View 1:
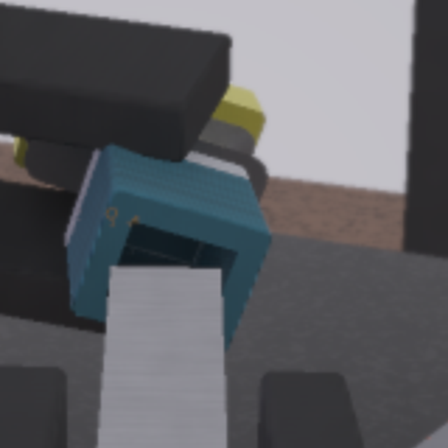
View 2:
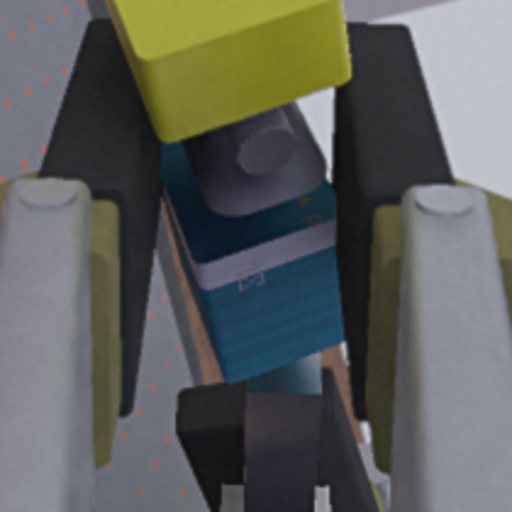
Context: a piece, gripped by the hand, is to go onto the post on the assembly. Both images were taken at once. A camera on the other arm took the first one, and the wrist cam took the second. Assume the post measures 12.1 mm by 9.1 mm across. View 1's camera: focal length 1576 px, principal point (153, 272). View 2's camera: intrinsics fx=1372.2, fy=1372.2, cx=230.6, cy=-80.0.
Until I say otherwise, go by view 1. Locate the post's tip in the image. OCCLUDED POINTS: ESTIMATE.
(165, 302)
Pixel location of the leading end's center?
(171, 274)
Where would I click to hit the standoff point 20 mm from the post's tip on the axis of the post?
(166, 212)
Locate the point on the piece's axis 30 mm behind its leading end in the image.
(150, 183)
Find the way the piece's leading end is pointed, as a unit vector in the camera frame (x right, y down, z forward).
[0.08, 0.41, -0.91]
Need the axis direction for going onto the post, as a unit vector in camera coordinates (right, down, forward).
[-0.02, 0.53, -0.84]
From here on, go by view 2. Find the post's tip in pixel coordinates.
(283, 352)
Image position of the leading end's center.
(267, 295)
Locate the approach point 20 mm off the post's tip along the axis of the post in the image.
(287, 236)
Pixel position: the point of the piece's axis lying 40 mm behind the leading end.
(217, 59)
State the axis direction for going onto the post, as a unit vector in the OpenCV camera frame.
[0.00, 0.84, 0.54]
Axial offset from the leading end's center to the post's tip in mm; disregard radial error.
9.2 mm
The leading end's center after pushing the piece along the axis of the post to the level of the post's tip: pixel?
(265, 347)
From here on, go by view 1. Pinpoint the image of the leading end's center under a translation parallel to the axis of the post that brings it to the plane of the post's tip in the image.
(171, 318)
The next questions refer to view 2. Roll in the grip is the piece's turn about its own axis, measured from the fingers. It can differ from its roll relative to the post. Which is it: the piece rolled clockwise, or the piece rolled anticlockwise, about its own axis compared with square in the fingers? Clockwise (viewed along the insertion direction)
anticlockwise
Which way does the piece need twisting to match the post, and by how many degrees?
Clockwise, 18.7°
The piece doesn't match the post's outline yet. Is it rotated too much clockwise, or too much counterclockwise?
It's rotated too much counterclockwise.
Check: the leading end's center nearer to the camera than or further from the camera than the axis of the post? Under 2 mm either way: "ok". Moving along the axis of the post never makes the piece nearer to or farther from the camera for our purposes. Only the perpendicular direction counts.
ok
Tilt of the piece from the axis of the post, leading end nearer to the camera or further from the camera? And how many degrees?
further, 6.0°
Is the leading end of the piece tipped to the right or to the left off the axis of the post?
right
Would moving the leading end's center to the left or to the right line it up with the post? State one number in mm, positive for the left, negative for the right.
-2.2
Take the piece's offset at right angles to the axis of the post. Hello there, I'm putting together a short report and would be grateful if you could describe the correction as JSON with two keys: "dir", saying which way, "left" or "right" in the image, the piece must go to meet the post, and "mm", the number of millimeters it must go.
{"dir": "right", "mm": 2.2}
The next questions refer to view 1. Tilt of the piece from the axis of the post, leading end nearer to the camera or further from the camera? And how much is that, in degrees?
nearer, 8.4°
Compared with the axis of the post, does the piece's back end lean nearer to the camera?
no
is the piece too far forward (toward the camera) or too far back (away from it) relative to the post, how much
too far back, 2.2 mm
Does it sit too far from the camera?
Yes.
